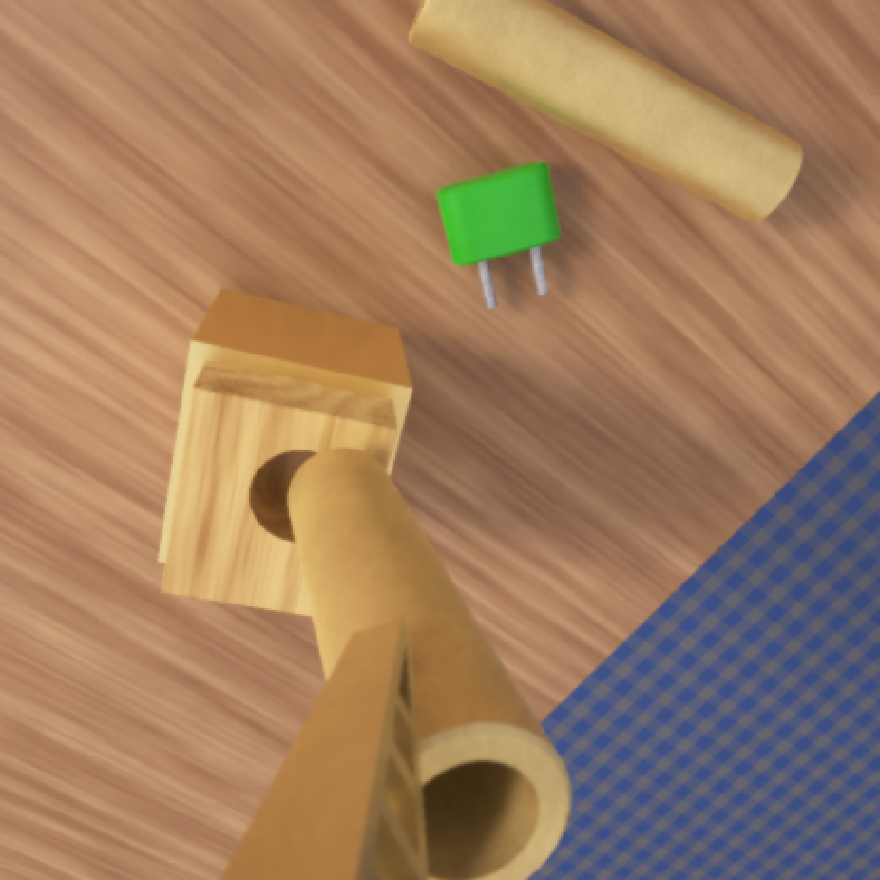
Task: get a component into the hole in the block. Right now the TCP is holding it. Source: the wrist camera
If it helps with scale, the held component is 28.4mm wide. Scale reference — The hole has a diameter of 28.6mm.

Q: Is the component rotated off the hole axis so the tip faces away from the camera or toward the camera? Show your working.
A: If it were straight, the component would be seen about 26° from end-on
It's seen about 20° from end-on
Its tail end leans 26 - 20 = 6° toward the camera, so its tip points away from the camera
Answer: Away
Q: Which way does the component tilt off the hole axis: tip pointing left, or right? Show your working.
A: Tip at (341, 498)
50 mm back along its center line: (371, 573)
If it were straight, that would be at (341, 598)
The difference has a component of 28.3 px right
At about 4.65 px/mm, that's 28.3 / 4.65 = 6.1 mm
Its tail end leans asin(6.1 / 50) = 7° that way, so its tip points left
Answer: Left
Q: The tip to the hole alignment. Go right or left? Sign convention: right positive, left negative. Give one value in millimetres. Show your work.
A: Tip at (341, 498), hole at (301, 497)
Gap along the axis ≈ 7.8 mm
Pushed straight in, it lands at (341, 486)
Its miss has a component of 39.1 px right
Scale that way ≈ 3.64 px/mm
Offset = 39.1 / 3.64 = 10.7 mm
Answer: -10.7
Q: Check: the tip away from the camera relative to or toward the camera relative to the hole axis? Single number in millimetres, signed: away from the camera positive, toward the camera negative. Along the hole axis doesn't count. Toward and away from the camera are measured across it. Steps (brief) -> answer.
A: Tip at (341, 498), hole at (301, 497)
Gap along the axis ≈ 7.8 mm
Pushed straight in, it lands at (341, 486)
Its miss has a component of 13.4 px toward the camera
Scale that way ≈ 3.26 px/mm
Offset = 13.4 / 3.26 = 4.1 mm
Answer: -4.1
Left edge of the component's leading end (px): (287, 498)
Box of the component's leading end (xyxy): [287, 447, 392, 547]
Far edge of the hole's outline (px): (299, 542)
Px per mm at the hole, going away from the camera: 3.3
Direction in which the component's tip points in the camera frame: [-0.23, -0.30, 0.92]
